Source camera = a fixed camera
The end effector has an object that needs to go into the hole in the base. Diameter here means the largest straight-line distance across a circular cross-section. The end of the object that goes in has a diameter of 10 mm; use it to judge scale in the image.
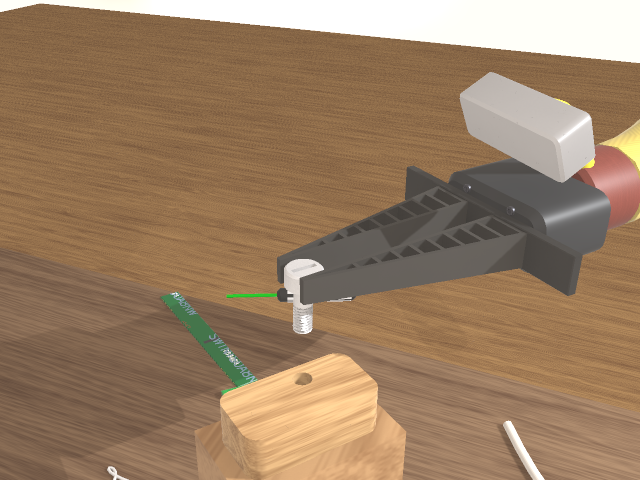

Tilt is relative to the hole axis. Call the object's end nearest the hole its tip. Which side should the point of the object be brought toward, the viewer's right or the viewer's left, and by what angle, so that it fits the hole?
The viewer's right, 2°
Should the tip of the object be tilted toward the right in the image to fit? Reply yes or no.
yes
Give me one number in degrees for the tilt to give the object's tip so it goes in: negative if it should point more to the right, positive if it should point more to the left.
-2°
